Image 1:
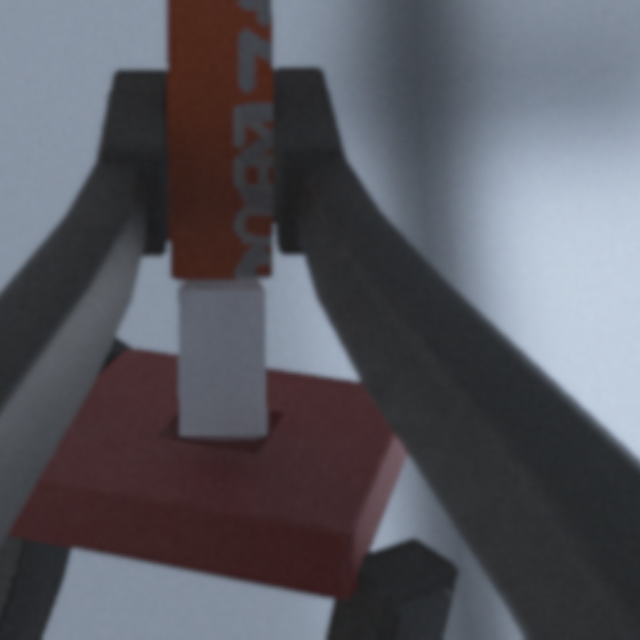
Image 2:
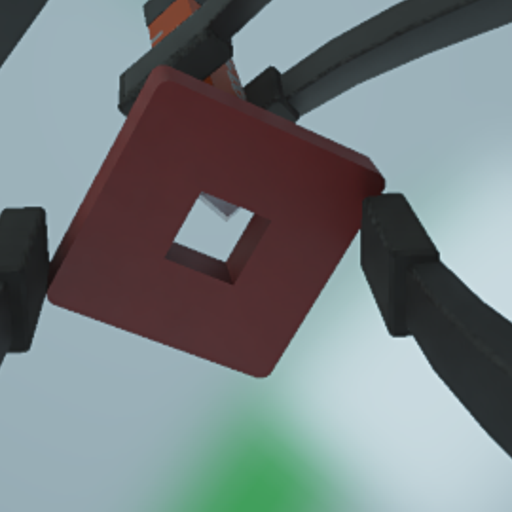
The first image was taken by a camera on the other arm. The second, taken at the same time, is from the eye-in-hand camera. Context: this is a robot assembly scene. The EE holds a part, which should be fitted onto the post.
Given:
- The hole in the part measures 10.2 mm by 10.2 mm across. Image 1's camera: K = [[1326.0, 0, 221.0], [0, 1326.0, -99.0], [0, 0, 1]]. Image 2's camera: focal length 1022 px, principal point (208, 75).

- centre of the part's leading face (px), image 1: (222, 424)
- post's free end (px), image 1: (222, 423)
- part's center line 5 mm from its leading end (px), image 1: (220, 474)
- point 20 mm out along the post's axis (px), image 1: (224, 617)
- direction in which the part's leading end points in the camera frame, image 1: [0.03, -1.00, -0.03]
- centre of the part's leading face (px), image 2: (210, 217)
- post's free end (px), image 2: (229, 190)
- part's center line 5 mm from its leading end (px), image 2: (216, 235)
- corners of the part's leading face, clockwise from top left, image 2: (156, 59), (376, 159), (257, 355), (41, 276)
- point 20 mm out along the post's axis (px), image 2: (254, 282)
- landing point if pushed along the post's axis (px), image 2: (208, 208)
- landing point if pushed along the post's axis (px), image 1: (222, 404)
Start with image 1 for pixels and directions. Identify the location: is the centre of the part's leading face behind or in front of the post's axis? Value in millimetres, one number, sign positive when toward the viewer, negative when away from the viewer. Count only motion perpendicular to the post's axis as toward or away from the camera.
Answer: -3.8
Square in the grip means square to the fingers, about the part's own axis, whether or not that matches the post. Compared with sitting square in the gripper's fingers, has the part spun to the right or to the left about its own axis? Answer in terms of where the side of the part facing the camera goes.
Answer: right
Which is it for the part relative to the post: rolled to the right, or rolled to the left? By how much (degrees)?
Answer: left, 18°
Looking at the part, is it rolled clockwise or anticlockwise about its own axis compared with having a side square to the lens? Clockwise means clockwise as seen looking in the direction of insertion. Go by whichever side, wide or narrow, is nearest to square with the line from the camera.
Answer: anticlockwise
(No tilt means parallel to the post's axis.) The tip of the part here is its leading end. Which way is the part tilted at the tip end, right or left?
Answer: Right
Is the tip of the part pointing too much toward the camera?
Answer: No
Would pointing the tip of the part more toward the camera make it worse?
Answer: No
